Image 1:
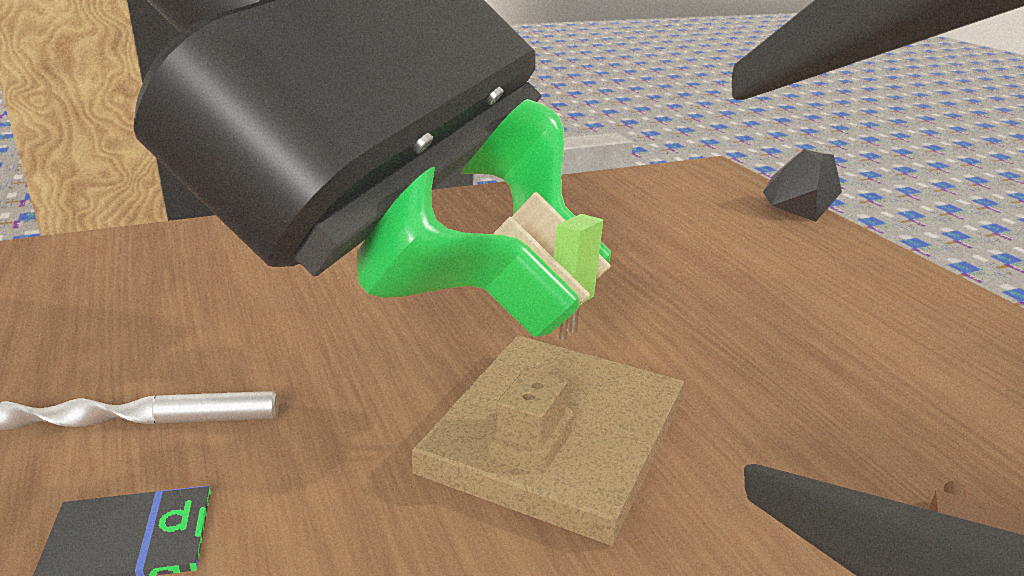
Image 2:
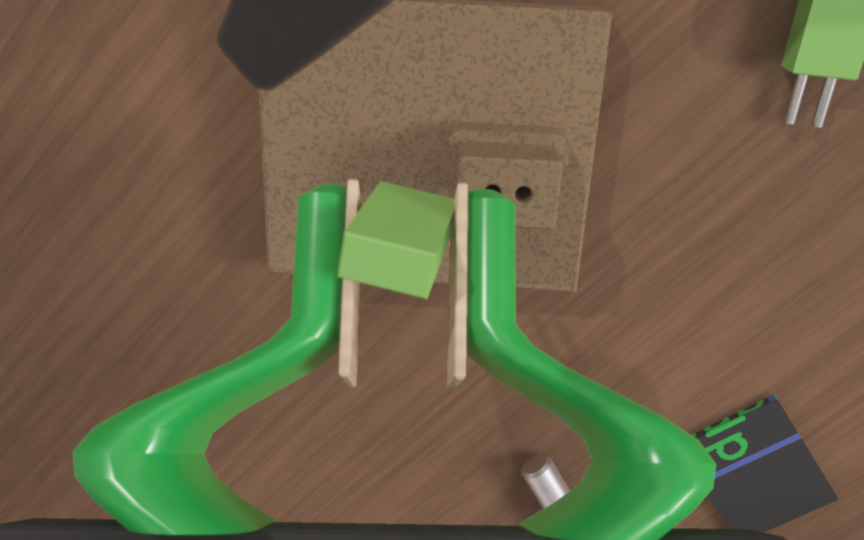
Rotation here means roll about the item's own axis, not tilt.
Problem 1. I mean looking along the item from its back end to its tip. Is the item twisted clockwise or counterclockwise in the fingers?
Clockwise

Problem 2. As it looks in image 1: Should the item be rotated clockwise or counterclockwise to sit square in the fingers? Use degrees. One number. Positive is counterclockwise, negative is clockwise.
9

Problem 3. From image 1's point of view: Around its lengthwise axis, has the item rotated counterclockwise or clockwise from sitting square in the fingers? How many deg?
Clockwise, 9 degrees
